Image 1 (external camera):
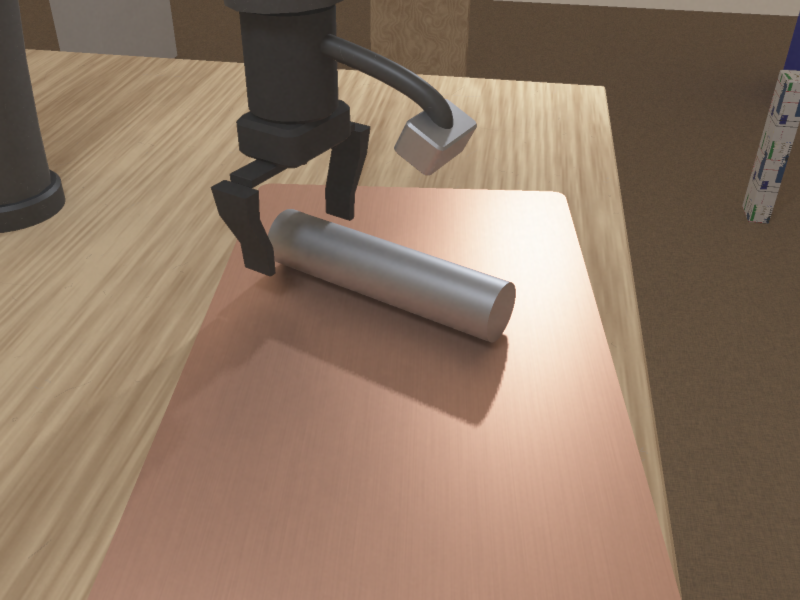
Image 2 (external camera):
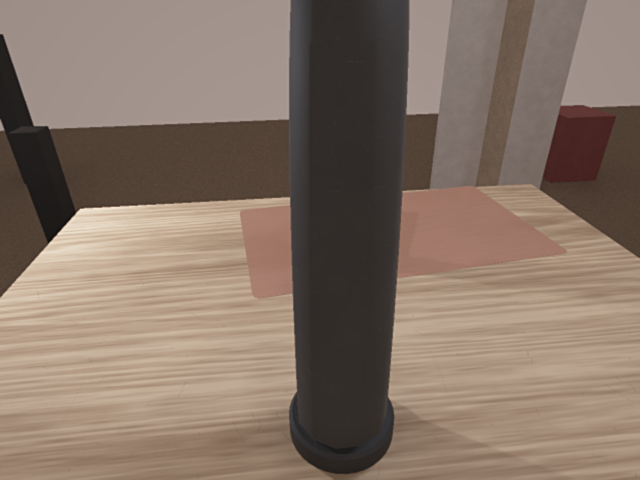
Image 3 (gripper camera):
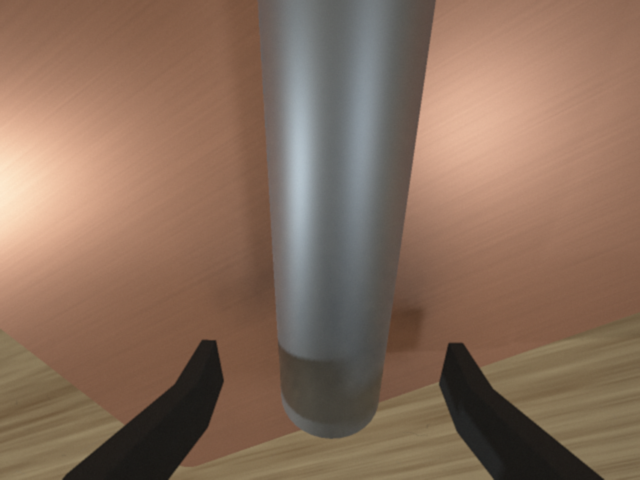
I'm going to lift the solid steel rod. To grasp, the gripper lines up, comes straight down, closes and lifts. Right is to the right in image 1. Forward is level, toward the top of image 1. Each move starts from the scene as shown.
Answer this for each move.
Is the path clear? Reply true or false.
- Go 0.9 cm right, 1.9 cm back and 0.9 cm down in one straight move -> true
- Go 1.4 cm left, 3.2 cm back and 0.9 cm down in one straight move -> false
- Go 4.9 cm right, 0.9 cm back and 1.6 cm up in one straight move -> true
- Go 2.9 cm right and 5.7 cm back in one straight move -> false
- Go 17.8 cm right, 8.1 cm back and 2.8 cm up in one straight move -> true
